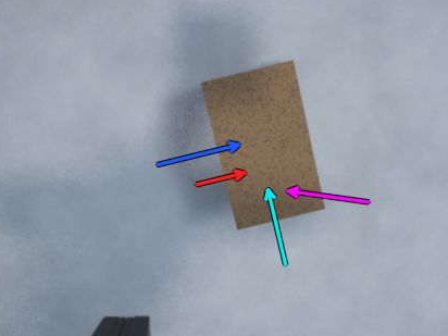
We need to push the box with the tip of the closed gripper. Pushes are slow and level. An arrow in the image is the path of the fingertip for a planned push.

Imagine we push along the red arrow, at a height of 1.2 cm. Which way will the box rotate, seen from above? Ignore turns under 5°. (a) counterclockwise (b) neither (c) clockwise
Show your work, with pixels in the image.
The push goes from (196, 184) to (244, 172).
In the image, it goes mostly right.
The center of mass is at (257, 141). Projected to the push's height, it's at (254, 138).
The push's line passes below the center of mass.
Pushing right, below the center of mass, turns it counterclockwise.
Answer: a
